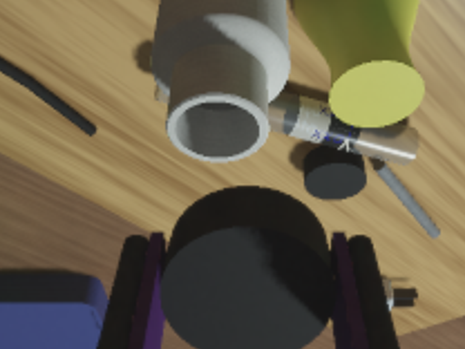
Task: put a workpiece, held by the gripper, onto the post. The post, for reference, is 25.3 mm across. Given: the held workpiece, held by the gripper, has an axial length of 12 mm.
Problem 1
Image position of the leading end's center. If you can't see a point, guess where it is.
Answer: (248, 251)
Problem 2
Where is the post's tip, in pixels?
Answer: (217, 131)
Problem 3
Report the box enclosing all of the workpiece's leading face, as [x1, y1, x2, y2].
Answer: [169, 184, 328, 311]
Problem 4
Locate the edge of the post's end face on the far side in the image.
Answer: (217, 162)
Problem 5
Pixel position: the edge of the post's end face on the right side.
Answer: (266, 132)
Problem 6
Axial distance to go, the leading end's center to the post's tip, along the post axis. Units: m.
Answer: 0.0380 m
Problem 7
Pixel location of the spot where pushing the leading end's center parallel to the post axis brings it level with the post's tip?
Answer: (248, 106)
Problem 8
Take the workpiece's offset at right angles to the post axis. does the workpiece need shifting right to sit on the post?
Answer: no
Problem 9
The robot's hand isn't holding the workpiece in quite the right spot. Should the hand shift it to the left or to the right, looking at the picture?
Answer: It should shift it to the left.
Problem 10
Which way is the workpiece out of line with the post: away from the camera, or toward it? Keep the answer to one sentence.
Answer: It is out of line toward the camera.
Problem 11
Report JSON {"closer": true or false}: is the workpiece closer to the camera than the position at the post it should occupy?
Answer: {"closer": true}
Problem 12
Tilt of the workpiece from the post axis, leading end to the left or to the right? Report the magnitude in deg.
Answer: 2° right
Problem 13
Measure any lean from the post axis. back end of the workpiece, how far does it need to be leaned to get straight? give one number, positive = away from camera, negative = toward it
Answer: +21°
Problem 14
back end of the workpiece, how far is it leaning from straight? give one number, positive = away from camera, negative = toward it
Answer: -21°
